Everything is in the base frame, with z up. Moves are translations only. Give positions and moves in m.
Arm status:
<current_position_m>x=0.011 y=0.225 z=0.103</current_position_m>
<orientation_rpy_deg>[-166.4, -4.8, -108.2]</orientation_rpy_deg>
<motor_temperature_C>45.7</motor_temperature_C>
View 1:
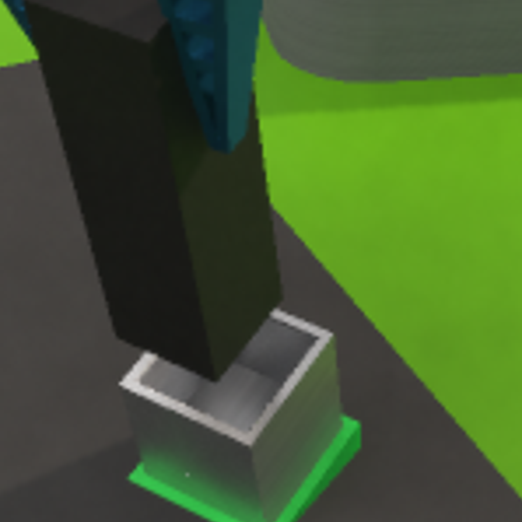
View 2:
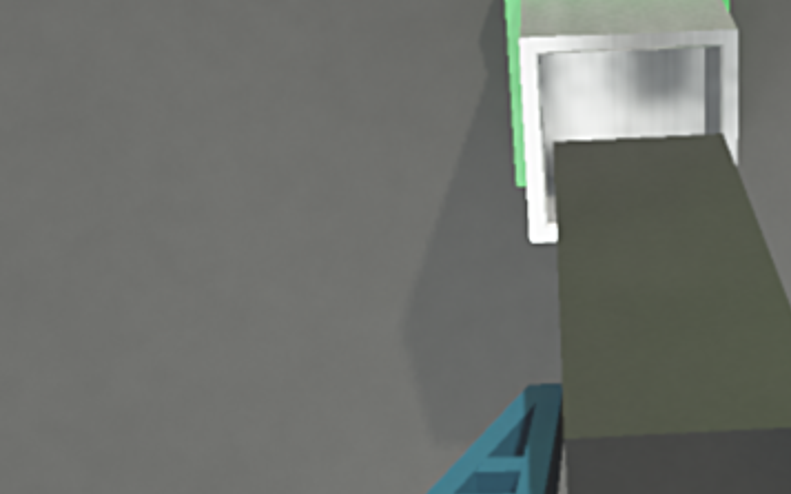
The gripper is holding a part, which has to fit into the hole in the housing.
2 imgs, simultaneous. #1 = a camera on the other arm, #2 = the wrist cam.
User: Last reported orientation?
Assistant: [-166.4, -4.8, -108.2]
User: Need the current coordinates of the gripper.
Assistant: x=0.011 y=0.225 z=0.103
